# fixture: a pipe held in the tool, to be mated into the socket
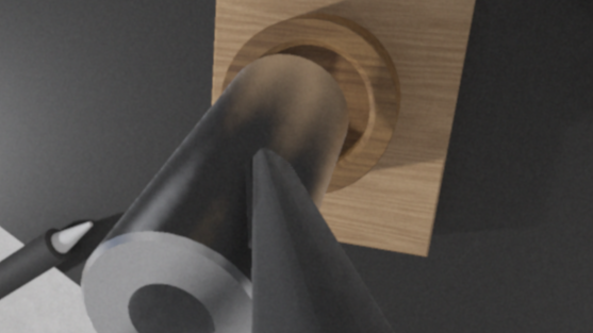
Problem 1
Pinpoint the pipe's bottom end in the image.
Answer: (285, 115)
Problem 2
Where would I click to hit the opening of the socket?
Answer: (304, 110)
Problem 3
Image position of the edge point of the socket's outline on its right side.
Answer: (368, 114)
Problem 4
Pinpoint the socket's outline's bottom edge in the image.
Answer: (301, 170)
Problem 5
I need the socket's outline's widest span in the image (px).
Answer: 126
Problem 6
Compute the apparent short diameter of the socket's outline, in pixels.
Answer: 123
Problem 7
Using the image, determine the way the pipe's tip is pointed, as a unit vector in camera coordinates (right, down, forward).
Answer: [0.30, -0.52, 0.80]
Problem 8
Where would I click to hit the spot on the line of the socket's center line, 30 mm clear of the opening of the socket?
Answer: (284, 131)
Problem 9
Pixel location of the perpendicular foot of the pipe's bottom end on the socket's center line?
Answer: (290, 125)
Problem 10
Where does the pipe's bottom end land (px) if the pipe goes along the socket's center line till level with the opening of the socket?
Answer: (300, 101)
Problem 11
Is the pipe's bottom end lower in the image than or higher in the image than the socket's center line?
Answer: higher
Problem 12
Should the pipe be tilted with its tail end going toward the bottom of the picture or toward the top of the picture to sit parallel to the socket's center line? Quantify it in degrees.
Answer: 12° up
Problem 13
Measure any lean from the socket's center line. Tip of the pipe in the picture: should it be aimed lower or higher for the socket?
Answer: lower
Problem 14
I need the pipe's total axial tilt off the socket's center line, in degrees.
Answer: 12
